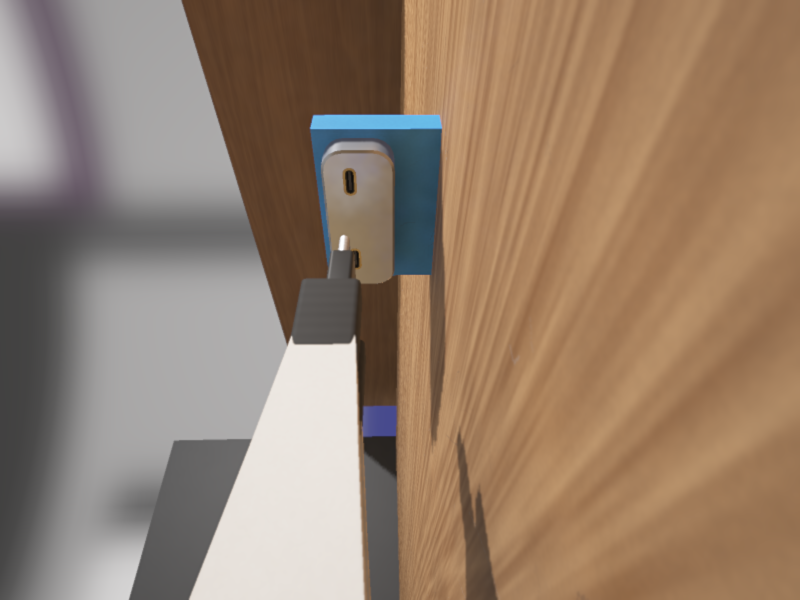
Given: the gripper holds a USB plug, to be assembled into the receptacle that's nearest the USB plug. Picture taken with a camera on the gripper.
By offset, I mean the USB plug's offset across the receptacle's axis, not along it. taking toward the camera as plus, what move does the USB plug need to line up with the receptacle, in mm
-4.3 mm
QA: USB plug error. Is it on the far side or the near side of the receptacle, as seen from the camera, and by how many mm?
Near side, 4.3 mm
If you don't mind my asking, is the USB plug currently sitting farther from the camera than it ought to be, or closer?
closer
